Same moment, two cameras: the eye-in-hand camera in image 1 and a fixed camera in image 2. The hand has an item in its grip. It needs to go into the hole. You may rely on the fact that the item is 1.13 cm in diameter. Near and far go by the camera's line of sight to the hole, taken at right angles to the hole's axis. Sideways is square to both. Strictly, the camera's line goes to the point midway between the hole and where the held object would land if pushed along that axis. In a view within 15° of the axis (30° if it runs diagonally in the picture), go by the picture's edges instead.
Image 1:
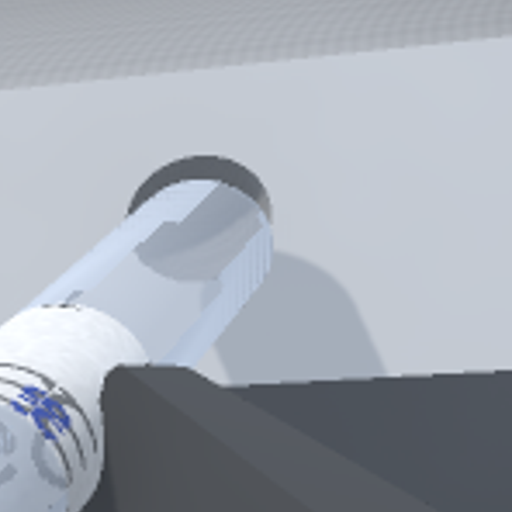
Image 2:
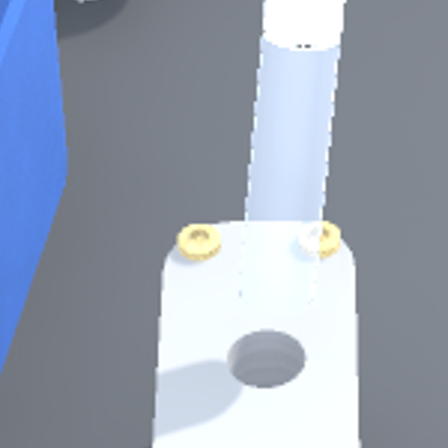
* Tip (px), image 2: (275, 299)

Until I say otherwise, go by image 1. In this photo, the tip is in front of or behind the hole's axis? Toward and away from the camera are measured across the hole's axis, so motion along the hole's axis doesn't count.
In front

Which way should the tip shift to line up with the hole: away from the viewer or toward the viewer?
Away
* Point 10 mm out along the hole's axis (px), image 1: (211, 256)

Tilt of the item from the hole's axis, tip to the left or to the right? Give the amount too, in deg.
Right, 15°
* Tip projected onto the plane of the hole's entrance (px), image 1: (187, 202)
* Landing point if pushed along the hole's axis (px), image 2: (277, 354)

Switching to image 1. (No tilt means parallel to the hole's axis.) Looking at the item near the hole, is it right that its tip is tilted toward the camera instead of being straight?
No

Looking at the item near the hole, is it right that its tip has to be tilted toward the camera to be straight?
Yes
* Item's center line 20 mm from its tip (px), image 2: (287, 175)

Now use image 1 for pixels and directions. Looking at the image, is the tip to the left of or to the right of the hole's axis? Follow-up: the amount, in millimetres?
Left, 0.3 mm

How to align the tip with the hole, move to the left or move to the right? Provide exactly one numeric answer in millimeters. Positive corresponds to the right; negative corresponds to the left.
0.3
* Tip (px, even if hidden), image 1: (202, 243)
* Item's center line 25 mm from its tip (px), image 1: (128, 320)
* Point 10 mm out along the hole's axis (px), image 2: (264, 310)
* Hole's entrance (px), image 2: (266, 358)
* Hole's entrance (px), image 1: (198, 219)
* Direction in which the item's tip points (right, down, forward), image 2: [-0.10, 0.96, 0.26]
